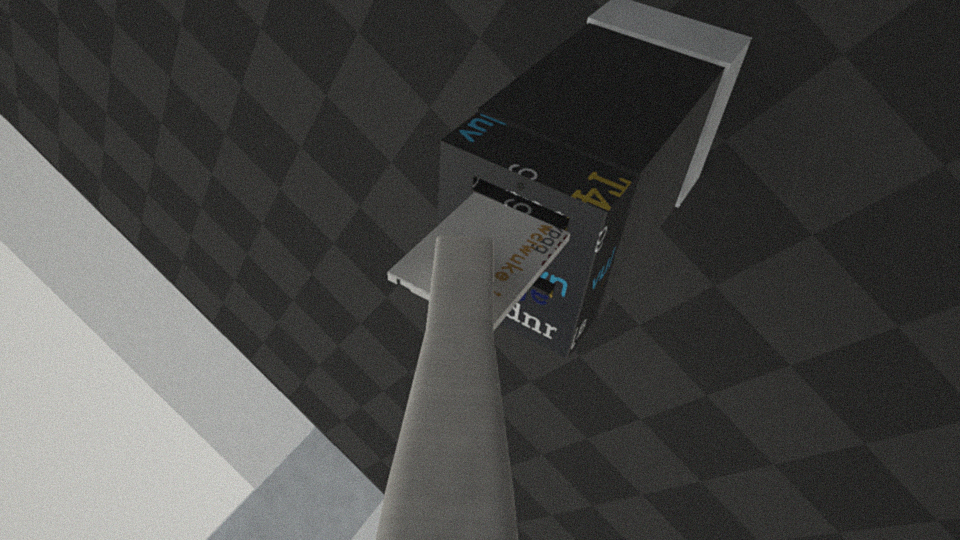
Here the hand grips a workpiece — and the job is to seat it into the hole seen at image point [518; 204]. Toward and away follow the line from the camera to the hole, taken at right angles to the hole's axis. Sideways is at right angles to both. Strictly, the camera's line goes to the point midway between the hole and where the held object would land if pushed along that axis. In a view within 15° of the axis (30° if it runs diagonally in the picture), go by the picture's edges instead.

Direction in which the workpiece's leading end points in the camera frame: [0.53, -0.56, 0.63]
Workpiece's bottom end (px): (521, 215)

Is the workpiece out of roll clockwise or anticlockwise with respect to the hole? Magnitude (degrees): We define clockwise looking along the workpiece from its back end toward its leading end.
Anticlockwise, 1°
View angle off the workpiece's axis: 45°
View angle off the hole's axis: 44°

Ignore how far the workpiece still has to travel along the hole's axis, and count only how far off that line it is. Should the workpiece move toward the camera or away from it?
away

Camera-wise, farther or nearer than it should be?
Nearer
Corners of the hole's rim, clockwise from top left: (472, 176), (568, 219), (565, 233), (471, 190)

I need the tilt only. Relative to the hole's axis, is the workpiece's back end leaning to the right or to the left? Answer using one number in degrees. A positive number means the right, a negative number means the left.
0
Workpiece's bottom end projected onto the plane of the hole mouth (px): (542, 193)
